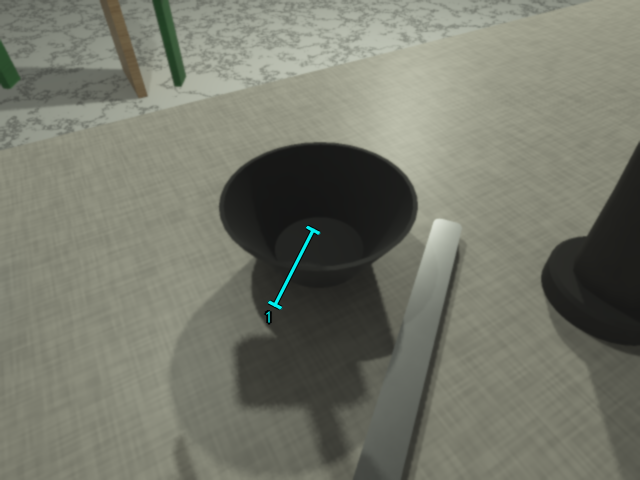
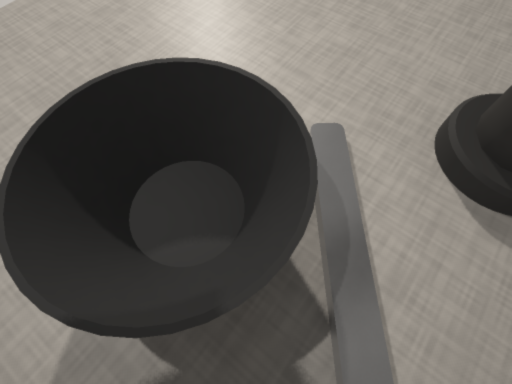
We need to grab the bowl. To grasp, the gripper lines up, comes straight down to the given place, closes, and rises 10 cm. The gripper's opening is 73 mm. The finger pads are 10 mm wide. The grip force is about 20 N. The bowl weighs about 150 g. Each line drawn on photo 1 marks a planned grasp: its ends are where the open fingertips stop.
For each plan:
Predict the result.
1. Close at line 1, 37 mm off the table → It swings in the fingers, since they grip too far from its center of mass.
